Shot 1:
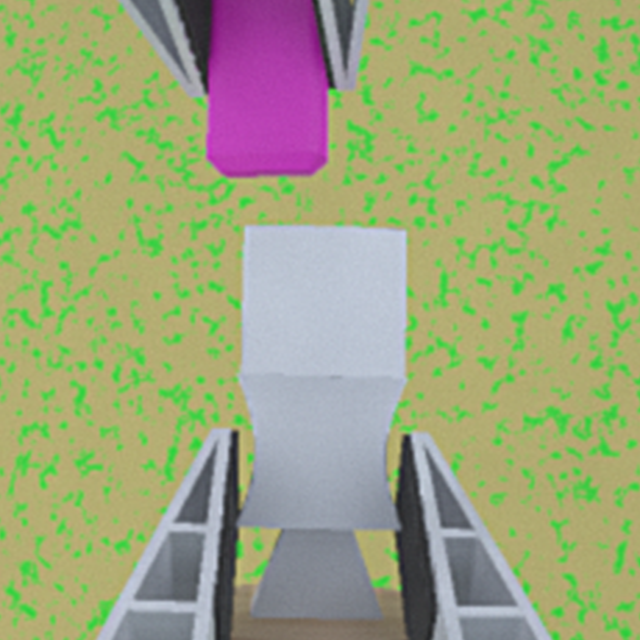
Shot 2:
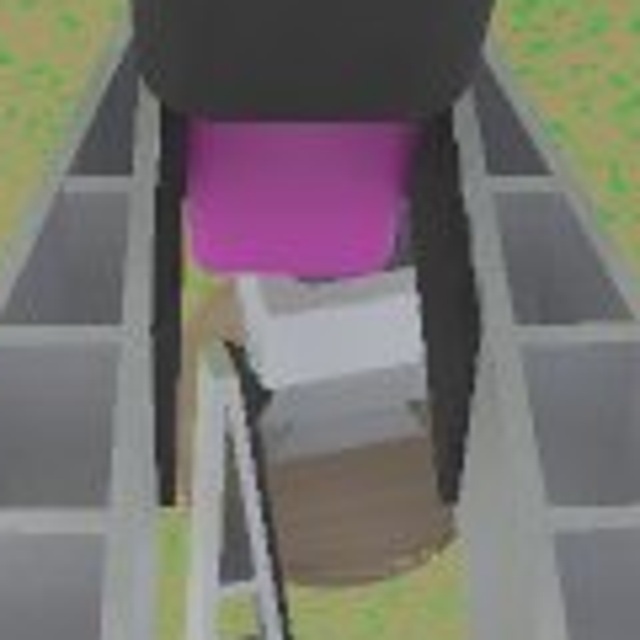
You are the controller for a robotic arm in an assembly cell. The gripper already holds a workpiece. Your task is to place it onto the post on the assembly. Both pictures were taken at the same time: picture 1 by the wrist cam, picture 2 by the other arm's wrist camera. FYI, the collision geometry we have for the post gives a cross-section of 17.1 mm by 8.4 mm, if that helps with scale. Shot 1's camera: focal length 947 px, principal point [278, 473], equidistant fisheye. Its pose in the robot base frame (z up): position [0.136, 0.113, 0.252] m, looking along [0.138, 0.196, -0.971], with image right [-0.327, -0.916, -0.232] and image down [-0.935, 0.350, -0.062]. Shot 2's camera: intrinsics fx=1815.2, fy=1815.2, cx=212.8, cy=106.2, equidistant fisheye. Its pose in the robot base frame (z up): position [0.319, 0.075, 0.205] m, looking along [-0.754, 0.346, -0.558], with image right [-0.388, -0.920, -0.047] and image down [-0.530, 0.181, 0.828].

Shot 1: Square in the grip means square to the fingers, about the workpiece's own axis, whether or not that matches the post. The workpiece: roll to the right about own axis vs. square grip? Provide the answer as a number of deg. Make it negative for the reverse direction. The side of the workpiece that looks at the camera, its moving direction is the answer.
0

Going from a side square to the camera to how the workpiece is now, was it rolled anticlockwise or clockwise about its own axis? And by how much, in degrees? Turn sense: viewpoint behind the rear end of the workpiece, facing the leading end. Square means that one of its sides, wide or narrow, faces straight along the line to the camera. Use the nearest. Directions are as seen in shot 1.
clockwise, 2°

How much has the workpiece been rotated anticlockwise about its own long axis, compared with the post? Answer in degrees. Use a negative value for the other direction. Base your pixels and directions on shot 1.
-11

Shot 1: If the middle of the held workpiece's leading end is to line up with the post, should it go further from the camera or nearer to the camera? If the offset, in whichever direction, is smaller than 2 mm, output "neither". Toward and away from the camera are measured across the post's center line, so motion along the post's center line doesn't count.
nearer

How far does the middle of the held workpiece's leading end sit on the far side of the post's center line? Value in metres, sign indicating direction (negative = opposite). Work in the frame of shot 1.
0.003
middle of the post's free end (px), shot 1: [266, 173]
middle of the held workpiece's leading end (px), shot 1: [324, 234]
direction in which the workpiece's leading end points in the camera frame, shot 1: [0.02, -1.00, -0.08]
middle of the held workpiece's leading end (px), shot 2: [372, 228]
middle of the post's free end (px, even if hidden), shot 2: [289, 237]
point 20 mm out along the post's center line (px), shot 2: [283, 315]
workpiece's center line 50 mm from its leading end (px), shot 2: [340, 391]
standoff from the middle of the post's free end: 0.008 m
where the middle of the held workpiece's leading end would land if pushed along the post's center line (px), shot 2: [379, 191]
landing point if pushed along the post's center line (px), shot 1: [325, 179]

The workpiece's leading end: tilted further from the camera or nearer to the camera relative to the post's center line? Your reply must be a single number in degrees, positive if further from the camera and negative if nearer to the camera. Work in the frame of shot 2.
0
